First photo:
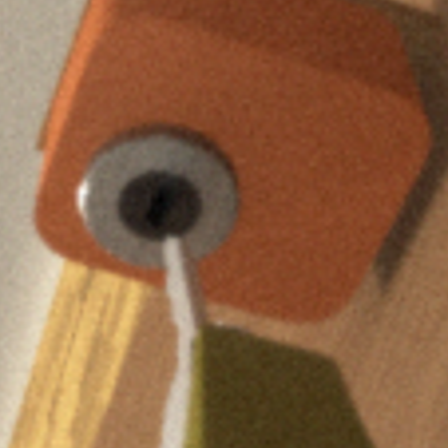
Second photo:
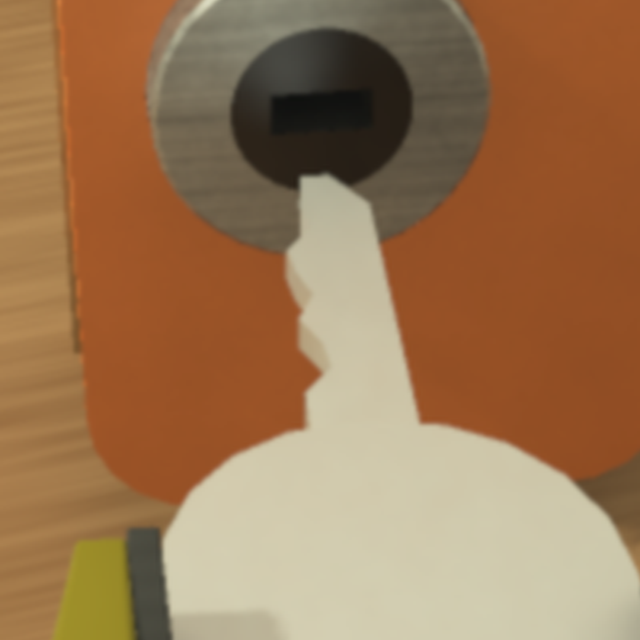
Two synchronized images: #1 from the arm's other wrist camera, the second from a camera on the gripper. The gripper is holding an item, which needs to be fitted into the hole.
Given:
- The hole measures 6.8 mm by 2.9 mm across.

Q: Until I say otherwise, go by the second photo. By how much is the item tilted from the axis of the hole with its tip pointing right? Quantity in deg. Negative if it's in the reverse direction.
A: 3

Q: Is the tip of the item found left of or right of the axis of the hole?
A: left

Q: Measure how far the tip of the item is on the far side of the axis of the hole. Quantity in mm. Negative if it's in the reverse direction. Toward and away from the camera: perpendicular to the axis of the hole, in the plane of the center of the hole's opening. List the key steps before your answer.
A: The second photo: tip at (314, 190), hole at (321, 111)
The first photo: tip at (173, 242), hole at (159, 206)
Let g be the gap along the axis, d the offset away from the second photo's camera, and s the offset to the right in the second photo
s ≈ -1.9 mm
In the second photo it looks 4.6 mm out along the axis: 0.47 g + 0.88 d + 0.01 s = 4.6
In the first photo it looks 2.0 mm across the axis (right is positive): 1.0 d + 0.06 s = 2.0
Solving: g = 5.9 mm, d = 2.1 mm
Answer: 2.1

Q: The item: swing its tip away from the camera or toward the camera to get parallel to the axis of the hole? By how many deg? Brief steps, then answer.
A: Tip at (314, 190)
30 mm back along its center line: (383, 545)
If it were straight, that would be at (394, 476)
The difference has a component of 67.5 px away from the camera
At about 15.78 px/mm, that's 67.5 / 15.78 = 4.3 mm
Its back end leans asin(4.3 / 30) = 8° that way, so its tip points toward the camera
Answer: away, 8°

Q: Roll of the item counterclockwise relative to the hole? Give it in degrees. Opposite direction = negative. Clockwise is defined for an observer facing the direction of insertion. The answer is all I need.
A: -1

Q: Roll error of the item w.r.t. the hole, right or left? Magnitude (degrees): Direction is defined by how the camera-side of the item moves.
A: right, 1°
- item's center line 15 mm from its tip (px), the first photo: (188, 315)
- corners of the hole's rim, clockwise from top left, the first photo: (157, 184), (177, 190), (161, 228), (142, 222)
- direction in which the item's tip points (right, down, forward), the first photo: [-0.16, -0.45, 0.88]
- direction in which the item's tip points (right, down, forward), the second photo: [-0.02, -0.55, 0.84]
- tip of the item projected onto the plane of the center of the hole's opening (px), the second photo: (302, 147)
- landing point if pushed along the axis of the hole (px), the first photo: (173, 218)

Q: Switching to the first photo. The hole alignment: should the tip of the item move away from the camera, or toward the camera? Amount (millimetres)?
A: toward, 2.0 mm

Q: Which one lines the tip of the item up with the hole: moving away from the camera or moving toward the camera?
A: toward
